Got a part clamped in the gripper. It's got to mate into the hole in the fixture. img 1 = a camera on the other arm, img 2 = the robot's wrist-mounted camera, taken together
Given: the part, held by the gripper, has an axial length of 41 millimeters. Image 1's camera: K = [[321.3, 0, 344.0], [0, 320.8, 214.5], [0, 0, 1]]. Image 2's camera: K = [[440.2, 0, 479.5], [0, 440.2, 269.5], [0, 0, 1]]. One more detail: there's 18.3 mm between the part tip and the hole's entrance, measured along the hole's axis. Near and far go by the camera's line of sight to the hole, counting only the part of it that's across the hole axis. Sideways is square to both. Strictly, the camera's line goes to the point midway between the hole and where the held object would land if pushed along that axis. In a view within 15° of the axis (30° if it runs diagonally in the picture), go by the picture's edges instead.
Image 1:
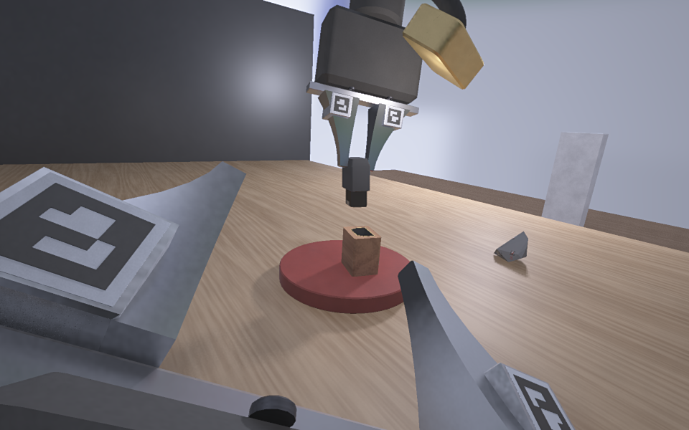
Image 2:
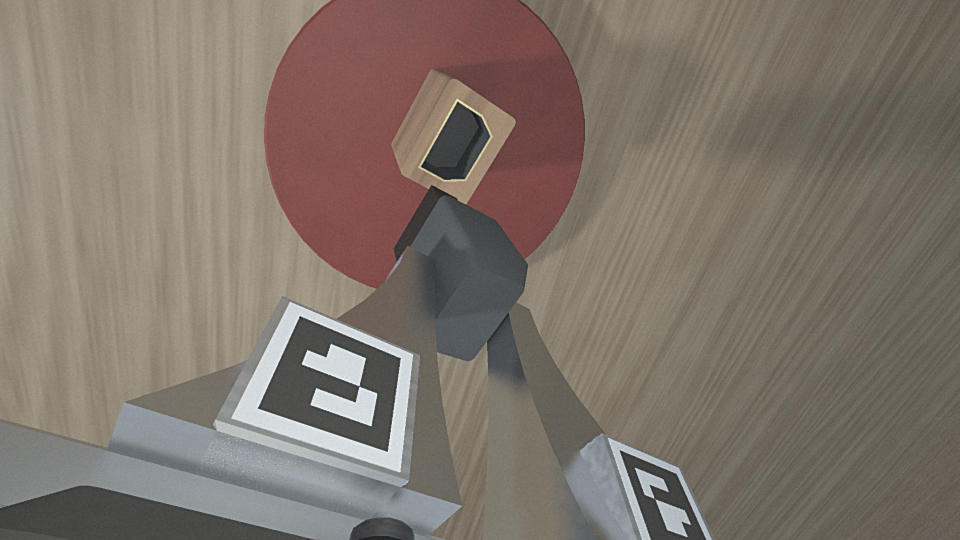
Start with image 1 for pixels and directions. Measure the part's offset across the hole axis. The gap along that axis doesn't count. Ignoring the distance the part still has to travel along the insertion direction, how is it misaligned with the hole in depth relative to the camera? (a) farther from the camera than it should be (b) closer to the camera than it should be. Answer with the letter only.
a

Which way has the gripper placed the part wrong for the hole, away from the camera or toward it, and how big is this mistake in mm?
Away from the camera, 19.5 mm.

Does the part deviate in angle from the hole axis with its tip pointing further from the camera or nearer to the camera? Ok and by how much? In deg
1 degree nearer

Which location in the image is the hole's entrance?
[361, 231]

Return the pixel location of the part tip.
[355, 204]

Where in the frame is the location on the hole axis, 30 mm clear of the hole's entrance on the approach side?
[364, 197]

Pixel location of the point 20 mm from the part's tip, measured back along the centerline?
[355, 182]

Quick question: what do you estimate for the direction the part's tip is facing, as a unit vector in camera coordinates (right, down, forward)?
[0.00, 0.97, 0.25]

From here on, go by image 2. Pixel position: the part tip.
[432, 227]

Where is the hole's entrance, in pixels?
[458, 146]

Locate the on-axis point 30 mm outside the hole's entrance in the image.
[485, 175]

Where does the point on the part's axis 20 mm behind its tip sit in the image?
[448, 263]

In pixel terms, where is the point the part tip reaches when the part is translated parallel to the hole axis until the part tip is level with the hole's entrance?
[423, 204]

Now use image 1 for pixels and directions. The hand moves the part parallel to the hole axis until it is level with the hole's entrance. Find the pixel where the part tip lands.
[354, 224]

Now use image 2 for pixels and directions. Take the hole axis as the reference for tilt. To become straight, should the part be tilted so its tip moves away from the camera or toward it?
It should be tilted so its tip moves away from the camera.

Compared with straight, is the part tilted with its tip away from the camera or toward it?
It's tilted with its tip toward the camera.
